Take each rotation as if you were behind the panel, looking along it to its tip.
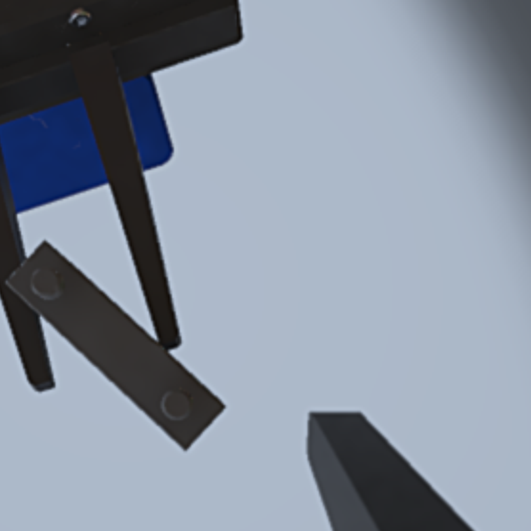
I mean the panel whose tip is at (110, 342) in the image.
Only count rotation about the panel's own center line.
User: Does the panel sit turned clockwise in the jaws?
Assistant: yes
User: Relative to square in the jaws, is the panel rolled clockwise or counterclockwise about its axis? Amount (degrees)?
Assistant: 29.3° clockwise
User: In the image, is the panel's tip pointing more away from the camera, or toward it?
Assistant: toward
